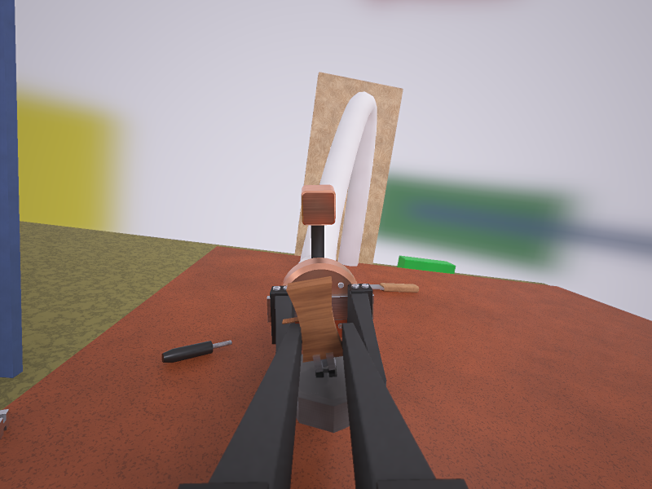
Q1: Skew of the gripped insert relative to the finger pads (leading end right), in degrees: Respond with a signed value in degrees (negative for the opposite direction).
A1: +10
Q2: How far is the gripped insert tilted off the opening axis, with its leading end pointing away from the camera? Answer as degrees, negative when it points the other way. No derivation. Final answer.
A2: +2
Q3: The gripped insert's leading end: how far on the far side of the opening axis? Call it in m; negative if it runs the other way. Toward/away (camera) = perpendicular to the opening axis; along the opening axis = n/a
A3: -0.0001
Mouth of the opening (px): [325, 370]
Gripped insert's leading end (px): [325, 364]
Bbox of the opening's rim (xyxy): [315, 363, 336, 377]
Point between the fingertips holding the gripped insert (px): [322, 333]
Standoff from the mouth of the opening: 0.0033 m
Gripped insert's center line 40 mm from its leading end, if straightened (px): [325, 290]
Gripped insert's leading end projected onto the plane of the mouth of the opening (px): [325, 370]
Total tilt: 10 degrees
